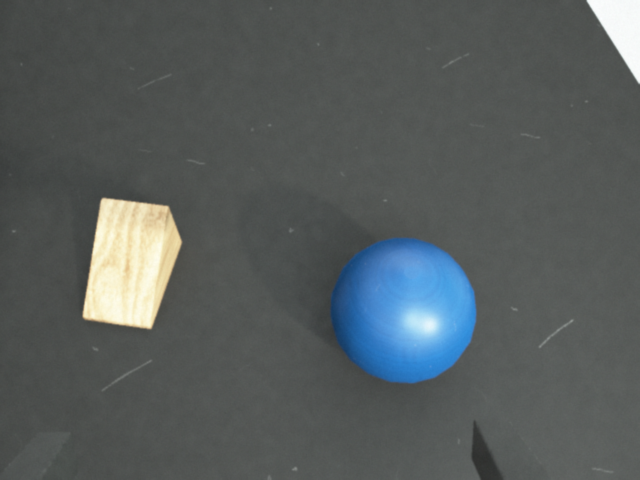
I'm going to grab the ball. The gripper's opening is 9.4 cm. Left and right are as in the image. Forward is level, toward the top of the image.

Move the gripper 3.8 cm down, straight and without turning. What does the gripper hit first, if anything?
Nothing

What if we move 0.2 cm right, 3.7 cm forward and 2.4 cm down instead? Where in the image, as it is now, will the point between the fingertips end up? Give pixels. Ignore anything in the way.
(290, 343)

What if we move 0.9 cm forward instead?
(276, 407)

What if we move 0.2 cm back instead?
(274, 456)

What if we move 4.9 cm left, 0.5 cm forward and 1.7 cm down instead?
(96, 442)

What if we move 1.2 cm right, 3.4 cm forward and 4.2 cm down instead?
(325, 374)
